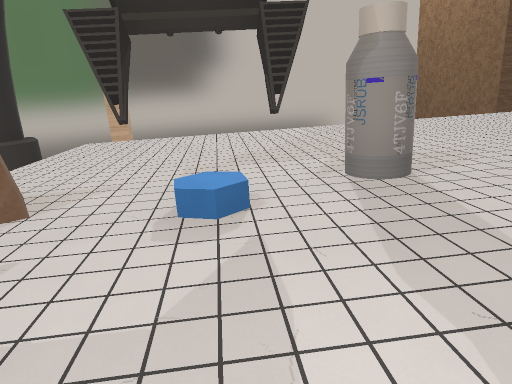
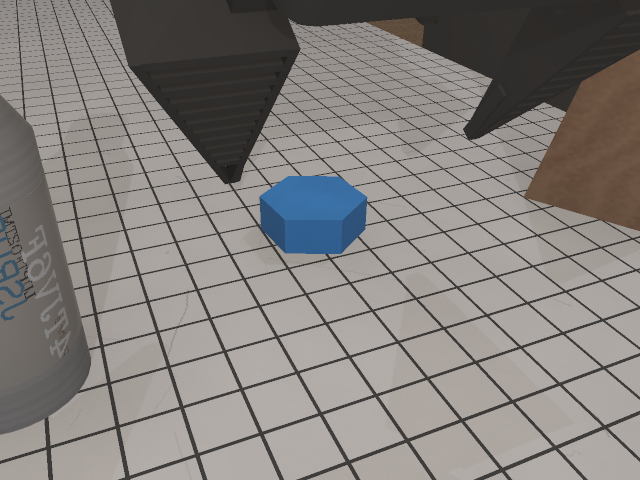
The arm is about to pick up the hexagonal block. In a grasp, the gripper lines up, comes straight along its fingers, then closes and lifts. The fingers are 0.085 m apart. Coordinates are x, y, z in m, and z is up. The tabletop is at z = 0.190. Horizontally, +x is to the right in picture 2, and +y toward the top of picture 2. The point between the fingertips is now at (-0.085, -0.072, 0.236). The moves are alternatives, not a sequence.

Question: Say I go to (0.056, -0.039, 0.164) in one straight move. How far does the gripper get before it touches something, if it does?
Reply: About 0.082 m

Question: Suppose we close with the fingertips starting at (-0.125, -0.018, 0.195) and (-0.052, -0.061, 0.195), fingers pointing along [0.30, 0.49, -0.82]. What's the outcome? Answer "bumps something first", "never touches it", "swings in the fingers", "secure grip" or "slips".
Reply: secure grip

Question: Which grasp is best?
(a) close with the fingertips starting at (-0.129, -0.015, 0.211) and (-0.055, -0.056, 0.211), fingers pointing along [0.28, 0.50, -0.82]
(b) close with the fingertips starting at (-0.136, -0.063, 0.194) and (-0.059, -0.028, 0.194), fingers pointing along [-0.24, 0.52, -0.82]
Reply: (b)

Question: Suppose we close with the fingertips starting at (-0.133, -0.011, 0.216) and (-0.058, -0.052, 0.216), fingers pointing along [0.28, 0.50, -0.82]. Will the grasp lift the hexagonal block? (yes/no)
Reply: no

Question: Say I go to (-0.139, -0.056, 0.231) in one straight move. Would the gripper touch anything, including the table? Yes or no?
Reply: Yes
